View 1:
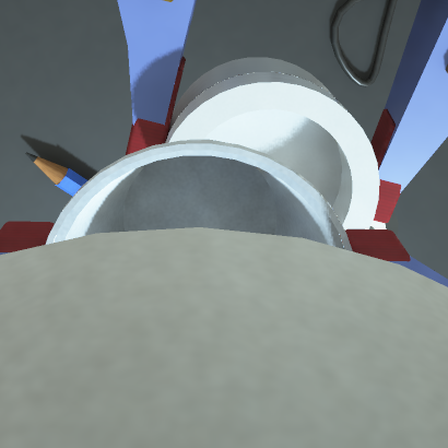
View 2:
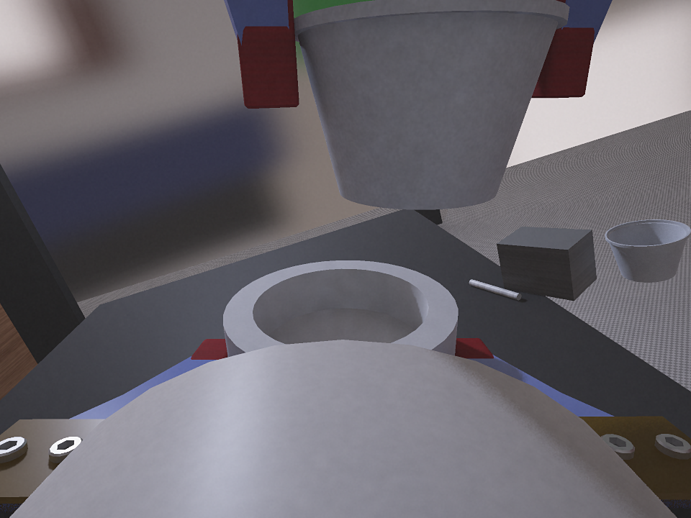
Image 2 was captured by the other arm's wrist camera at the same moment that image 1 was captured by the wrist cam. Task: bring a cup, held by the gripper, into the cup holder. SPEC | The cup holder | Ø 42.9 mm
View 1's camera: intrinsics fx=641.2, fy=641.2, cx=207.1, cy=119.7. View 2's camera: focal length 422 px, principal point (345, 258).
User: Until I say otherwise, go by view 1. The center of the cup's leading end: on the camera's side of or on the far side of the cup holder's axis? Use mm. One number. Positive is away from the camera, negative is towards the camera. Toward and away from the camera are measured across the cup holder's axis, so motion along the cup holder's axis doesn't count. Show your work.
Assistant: View 1: leading end at (200, 216), cup holder at (268, 191)
View 2: leading end at (415, 190), cup holder at (340, 302)
Let g be the gap along the axis, d the offset away from view 1's camera, and s the offset to the right in view 1
s ≈ -16.2 mm
In view 1 it looks 1.6 mm out along the axis: 0.36 g + 0.92 d + 0.13 s = 1.6
In view 2 it looks 24.3 mm out along the axis: 0.89 g + 0.43 d - 0.16 s = 24.3
Solving: g = 27.7 mm, d = -6.8 mm
Answer: -6.8

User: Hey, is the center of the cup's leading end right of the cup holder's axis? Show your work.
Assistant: Leading end at (200, 216), cup holder at (268, 191)
Gap along the axis ≈ 27.8 mm
Pushed straight in, it lands at (201, 173)
Its miss has a component of 64.2 px left
Scale that way ≈ 3.95 px/mm
Offset = 64.2 / 3.95 = 16.3 mm
Answer: no
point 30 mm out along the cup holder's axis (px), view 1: (281, 242)
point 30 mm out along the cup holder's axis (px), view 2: (336, 181)
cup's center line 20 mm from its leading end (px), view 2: (419, 93)
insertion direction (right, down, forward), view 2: [0.03, 0.93, 0.37]
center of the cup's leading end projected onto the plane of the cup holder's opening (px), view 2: (412, 301)
